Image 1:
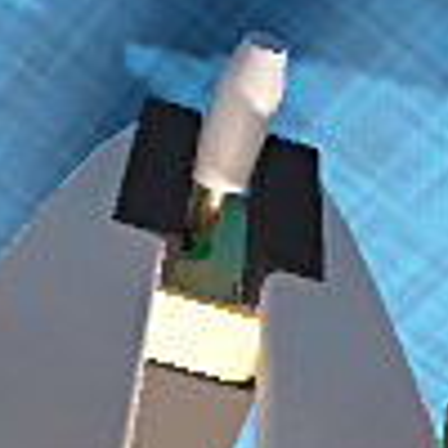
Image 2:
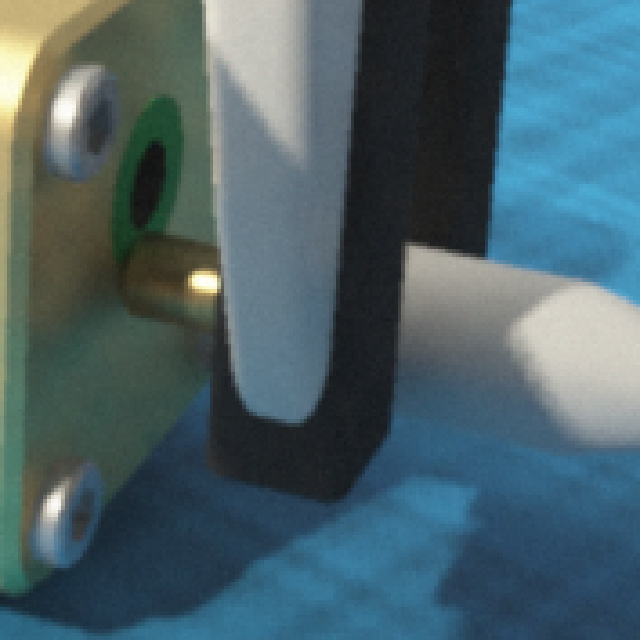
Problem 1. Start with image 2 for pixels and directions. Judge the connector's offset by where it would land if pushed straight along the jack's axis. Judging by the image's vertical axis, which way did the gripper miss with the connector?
Down
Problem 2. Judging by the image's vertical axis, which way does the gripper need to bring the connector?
Up
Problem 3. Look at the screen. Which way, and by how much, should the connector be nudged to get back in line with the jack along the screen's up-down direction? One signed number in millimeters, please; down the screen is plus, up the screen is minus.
-5.5 mm
